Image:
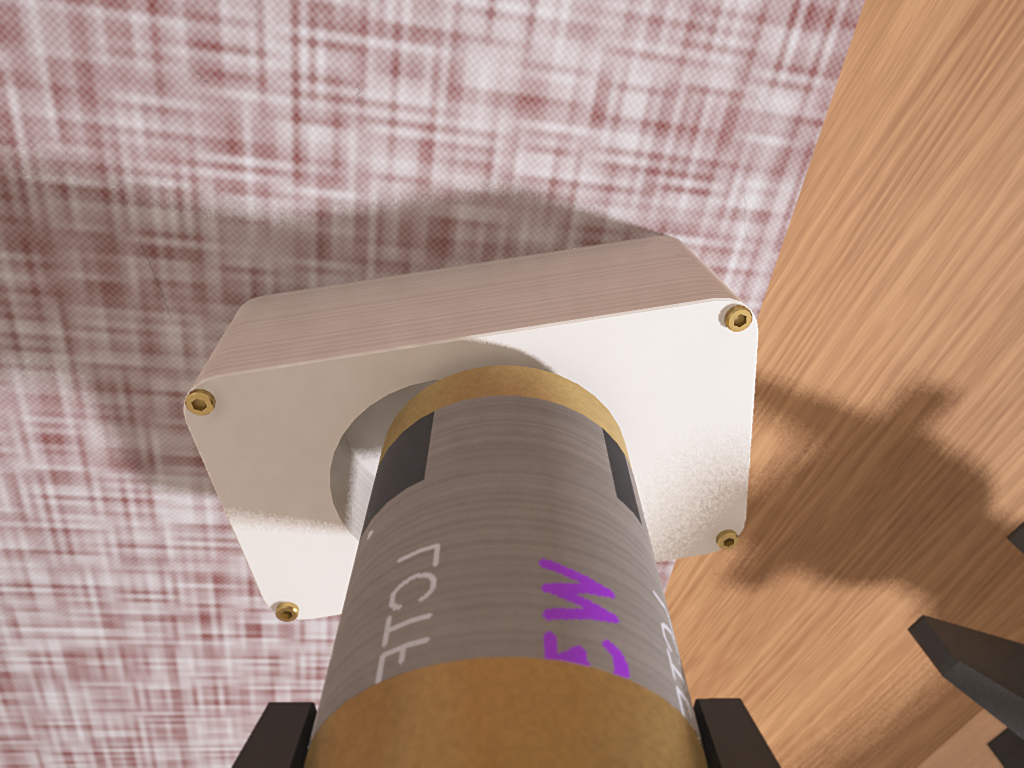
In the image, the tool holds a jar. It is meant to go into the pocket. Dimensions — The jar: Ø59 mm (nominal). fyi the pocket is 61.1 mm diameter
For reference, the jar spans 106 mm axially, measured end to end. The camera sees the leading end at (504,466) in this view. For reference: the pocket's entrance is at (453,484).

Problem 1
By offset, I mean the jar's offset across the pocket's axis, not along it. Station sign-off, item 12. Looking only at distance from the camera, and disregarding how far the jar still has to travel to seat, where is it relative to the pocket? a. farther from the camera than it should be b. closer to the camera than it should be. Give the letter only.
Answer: b
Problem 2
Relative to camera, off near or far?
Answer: Near
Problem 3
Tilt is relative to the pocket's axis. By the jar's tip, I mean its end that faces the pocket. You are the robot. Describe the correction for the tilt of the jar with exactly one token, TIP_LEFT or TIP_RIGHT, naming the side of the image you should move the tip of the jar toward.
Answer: TIP_LEFT
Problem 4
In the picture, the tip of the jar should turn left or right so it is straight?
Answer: left
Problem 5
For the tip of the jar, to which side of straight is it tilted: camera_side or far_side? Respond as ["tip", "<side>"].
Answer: ["tip", "camera_side"]
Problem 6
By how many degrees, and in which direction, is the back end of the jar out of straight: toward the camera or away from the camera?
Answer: 2°, away from the camera
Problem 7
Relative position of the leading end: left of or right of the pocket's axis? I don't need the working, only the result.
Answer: Right
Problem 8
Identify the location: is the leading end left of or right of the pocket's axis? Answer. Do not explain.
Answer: Right
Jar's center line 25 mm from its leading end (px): (504,540)
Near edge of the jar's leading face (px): (497,368)
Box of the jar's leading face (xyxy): [391, 368, 617, 548]
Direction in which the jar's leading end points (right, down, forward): [-0.01, -0.53, 0.85]
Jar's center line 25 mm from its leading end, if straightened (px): (515,536)
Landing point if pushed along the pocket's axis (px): (503,455)
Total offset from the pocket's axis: 14.8 mm
